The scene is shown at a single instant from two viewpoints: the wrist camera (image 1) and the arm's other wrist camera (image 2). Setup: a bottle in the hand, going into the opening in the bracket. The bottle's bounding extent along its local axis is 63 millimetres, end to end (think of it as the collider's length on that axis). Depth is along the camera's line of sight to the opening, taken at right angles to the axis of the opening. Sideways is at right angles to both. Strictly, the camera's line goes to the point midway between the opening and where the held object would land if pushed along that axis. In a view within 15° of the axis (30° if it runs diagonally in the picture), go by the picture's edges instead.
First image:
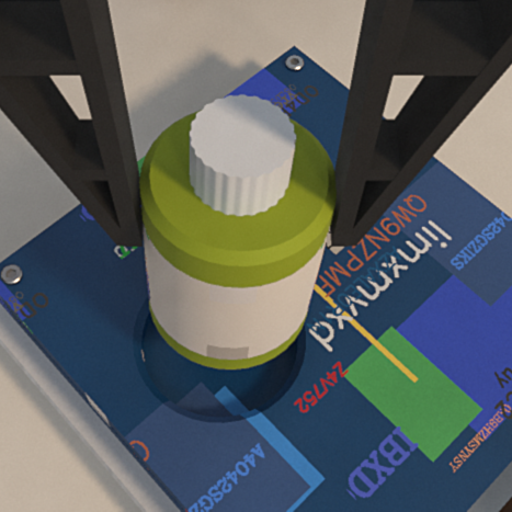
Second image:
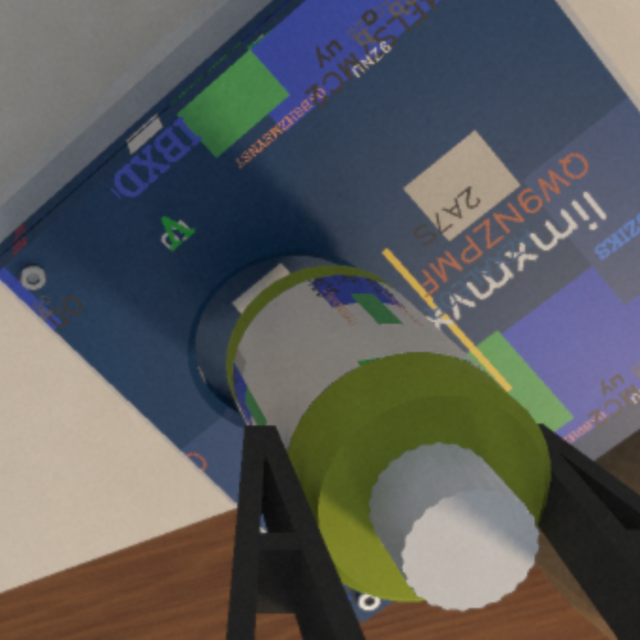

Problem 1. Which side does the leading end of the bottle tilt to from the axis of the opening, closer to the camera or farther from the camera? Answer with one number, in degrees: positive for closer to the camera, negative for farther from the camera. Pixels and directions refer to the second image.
-2
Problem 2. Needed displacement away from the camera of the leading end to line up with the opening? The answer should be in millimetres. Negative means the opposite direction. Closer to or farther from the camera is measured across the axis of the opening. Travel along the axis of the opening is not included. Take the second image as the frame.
3.3
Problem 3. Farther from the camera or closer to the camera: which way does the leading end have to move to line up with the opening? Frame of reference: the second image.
farther
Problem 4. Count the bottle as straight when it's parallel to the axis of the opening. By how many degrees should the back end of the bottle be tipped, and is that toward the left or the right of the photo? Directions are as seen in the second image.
4°, toward the left.
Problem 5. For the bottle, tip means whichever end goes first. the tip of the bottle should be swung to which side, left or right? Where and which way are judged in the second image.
right
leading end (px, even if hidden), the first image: (228, 298)
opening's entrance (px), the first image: (219, 337)
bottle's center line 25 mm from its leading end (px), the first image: (233, 245)
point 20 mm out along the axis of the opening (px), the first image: (218, 304)
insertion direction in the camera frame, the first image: [-0.01, 0.50, 0.87]
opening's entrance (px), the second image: (290, 345)
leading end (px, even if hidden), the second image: (319, 352)
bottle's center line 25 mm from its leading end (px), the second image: (366, 414)
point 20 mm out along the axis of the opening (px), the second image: (316, 395)
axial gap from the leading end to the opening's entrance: 12.2 mm
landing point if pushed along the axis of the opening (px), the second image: (302, 324)
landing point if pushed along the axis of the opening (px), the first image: (228, 318)
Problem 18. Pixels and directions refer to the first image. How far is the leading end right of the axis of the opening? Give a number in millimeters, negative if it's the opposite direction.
2.3
